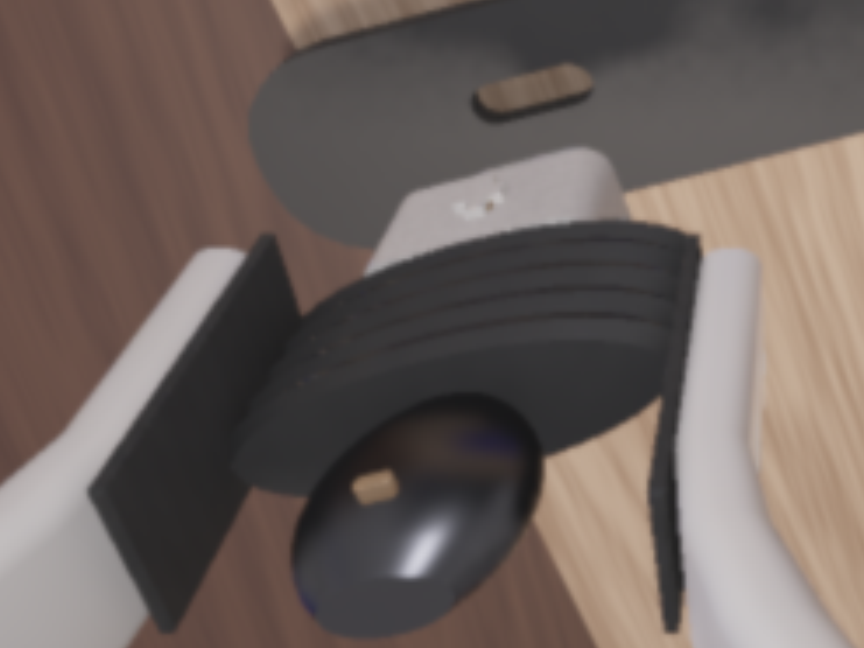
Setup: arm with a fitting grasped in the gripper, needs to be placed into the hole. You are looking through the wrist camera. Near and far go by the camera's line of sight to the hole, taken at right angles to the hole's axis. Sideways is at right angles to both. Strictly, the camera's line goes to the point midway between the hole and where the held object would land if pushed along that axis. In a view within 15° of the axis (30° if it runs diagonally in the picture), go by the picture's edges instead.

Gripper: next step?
Move the fitting 4.1 mm left and 2.8 mm farther from the camera. Then slide it straight in.
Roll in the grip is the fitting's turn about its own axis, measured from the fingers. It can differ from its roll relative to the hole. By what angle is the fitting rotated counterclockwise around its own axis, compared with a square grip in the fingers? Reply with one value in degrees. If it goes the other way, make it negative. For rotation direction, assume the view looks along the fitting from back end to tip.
15
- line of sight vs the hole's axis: 34 deg
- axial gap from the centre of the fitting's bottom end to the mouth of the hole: 18.1 mm
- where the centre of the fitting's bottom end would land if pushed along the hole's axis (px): [570, 87]
